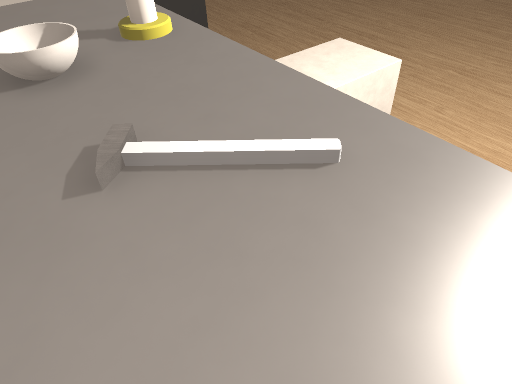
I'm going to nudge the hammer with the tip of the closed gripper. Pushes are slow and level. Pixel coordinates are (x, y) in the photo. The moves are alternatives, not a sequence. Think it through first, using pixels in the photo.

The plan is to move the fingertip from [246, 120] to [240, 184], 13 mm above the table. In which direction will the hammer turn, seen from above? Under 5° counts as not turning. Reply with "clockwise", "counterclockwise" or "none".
Center of mass: [132, 150]
Looking along the push, its line passes 111 mm left of the center of mass.
Pushing on the left turns it clockwise.
Answer: clockwise

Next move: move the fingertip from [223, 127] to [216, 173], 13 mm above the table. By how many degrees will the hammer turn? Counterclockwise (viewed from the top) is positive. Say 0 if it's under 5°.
Center of mass: [132, 150]
Looking along the push, its line passes 88 mm left of the center of mass.
Pushing on the left turns it clockwise.
Answer: -31
